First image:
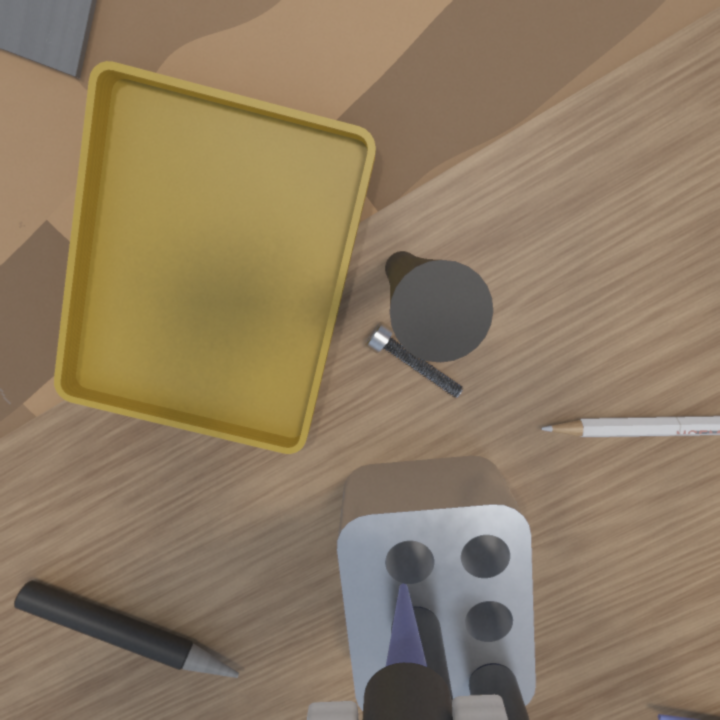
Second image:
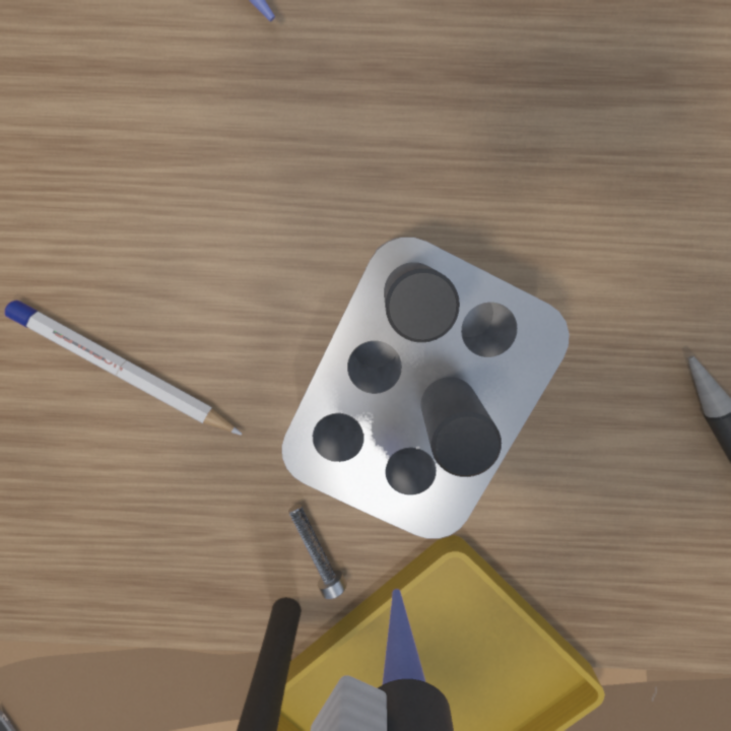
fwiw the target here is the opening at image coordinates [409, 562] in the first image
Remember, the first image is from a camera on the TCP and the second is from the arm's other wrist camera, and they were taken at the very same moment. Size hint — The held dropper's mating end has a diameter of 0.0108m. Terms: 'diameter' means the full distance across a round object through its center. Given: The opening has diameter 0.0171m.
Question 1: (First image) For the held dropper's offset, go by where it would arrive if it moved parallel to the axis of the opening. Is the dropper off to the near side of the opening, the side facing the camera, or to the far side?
near
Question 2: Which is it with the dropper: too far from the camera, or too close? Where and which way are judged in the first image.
Too close to the camera, 18.2 mm.
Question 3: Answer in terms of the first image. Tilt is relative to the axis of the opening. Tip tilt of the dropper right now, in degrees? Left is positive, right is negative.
-2°
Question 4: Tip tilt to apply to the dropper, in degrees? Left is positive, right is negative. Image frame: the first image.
+2°
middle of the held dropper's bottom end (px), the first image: (403, 587)
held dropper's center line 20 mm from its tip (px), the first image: (405, 641)
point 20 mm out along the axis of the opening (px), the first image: (414, 601)
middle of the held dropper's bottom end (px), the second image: (396, 592)
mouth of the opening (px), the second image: (410, 471)
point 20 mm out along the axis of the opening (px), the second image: (414, 501)
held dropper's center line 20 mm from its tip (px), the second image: (401, 651)
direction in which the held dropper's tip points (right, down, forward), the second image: [0.00, -0.27, 0.96]
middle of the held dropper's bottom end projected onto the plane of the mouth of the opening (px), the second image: (392, 520)
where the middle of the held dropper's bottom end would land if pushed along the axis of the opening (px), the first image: (397, 515)
